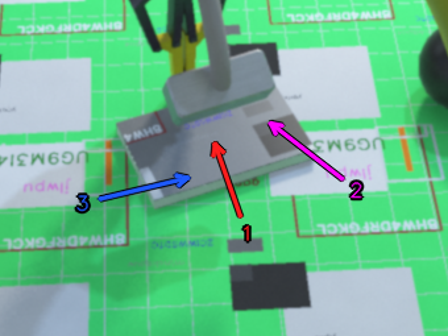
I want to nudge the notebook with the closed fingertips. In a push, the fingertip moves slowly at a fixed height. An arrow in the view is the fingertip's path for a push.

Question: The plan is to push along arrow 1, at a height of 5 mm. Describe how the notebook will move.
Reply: It slides along with almost no turn.
